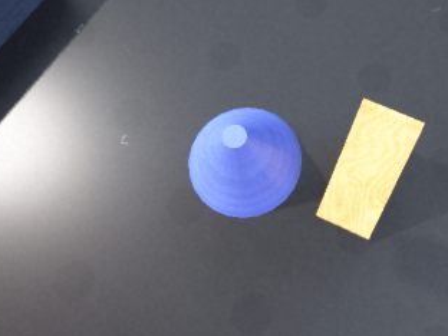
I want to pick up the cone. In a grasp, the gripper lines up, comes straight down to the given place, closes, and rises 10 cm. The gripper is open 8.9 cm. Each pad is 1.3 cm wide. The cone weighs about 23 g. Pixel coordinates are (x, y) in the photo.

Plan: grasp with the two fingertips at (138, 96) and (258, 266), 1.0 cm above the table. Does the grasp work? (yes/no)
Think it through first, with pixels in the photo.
Way in: clear.
The fingers overlap it by 0.7 cm from their tips.
They only catch its edge, so the first finger pushes it aside.
Answer: no
